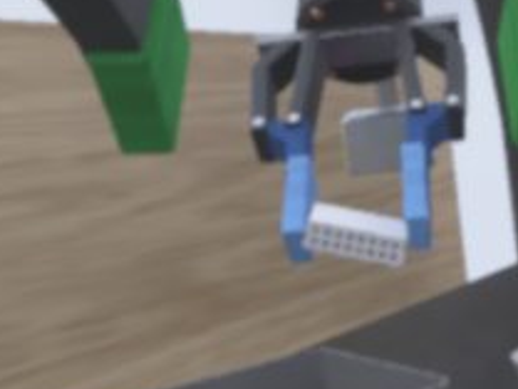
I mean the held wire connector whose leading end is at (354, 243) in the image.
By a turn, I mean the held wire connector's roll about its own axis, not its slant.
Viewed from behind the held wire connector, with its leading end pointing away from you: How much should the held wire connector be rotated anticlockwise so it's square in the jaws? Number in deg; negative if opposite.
-18
